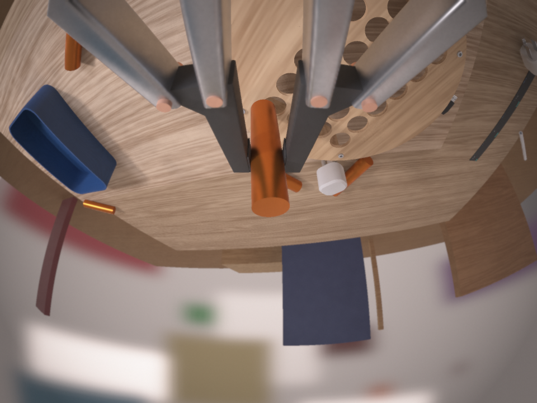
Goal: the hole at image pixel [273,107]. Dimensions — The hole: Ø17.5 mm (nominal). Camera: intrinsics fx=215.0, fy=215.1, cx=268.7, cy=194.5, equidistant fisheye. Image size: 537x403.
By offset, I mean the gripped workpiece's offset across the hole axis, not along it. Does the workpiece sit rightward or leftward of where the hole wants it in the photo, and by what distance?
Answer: Leftward, 7.0 mm
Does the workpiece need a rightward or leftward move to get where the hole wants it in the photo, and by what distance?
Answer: Rightward, 7.0 mm
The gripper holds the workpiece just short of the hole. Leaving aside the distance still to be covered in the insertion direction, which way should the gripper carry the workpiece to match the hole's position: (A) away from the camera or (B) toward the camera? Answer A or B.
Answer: A
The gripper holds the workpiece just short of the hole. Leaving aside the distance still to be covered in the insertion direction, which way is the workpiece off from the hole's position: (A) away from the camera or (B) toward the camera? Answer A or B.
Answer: B
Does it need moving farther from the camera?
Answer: Yes.
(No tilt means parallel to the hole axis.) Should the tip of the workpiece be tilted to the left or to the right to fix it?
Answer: The tip should be tilted to the right.
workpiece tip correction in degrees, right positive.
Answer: 4
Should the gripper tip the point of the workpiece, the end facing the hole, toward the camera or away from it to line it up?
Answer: Toward the camera
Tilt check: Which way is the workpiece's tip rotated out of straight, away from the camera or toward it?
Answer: The tip is rotated 3° away from the camera.
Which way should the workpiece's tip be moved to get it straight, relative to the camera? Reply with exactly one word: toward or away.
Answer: toward
